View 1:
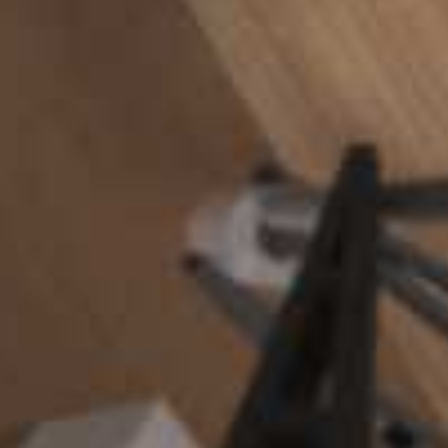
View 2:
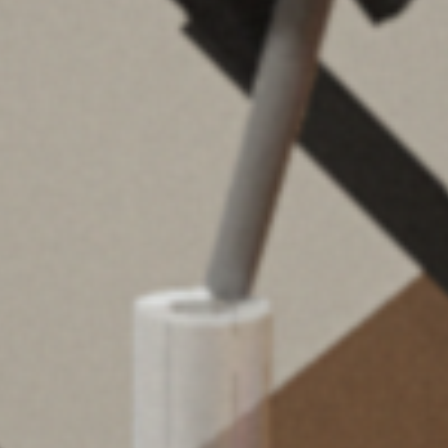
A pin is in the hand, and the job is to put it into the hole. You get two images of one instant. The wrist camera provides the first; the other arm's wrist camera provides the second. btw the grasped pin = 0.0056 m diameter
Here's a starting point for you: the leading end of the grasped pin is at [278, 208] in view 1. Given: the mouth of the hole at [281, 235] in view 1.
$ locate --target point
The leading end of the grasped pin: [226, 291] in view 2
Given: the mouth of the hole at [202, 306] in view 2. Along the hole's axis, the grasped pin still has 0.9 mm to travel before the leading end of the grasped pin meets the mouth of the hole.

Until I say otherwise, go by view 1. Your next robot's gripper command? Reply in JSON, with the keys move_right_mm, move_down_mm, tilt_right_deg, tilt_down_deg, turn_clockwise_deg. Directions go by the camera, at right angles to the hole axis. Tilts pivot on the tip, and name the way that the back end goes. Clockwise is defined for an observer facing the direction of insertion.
{"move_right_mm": 0.7, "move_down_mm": 3.8, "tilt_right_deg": -20, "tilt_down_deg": 1, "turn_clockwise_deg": 0}
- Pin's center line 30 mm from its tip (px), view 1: [407, 201]
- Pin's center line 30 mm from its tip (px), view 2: [294, 43]
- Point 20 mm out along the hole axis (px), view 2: [204, 125]
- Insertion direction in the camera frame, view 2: [-0.01, 0.99, 0.11]
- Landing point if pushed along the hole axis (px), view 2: [226, 300]
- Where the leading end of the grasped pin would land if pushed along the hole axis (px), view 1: [276, 209]
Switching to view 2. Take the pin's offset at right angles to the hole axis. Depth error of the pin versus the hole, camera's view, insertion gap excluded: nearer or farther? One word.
farther
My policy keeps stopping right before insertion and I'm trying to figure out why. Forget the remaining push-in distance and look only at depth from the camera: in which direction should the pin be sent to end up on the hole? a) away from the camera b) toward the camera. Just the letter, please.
b
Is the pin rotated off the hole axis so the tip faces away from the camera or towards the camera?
Away
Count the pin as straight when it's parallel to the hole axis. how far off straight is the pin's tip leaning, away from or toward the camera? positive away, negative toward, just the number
+15°
